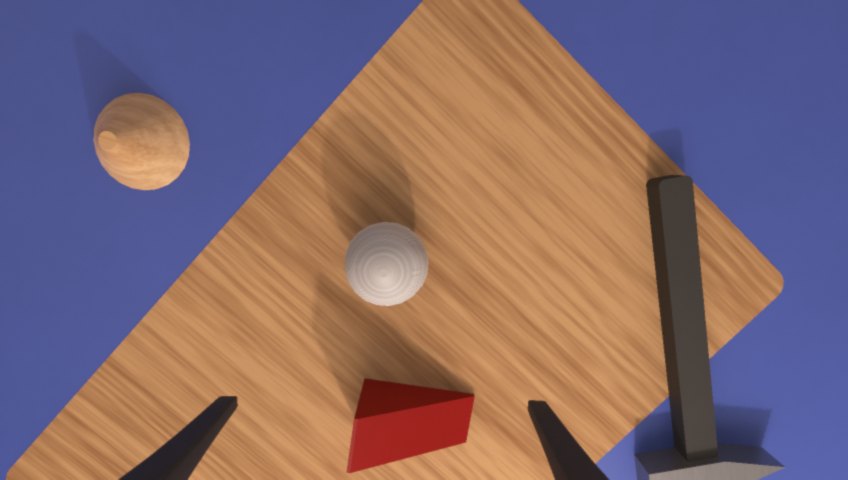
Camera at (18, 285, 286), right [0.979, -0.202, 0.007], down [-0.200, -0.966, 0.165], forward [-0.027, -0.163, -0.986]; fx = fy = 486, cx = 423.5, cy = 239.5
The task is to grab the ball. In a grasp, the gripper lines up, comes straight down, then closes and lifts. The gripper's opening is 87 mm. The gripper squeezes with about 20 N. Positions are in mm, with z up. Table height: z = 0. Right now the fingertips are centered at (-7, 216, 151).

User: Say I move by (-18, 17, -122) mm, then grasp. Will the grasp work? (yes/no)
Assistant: yes

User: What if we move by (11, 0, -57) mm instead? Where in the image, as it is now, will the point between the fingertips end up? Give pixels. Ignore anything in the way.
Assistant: (418, 330)
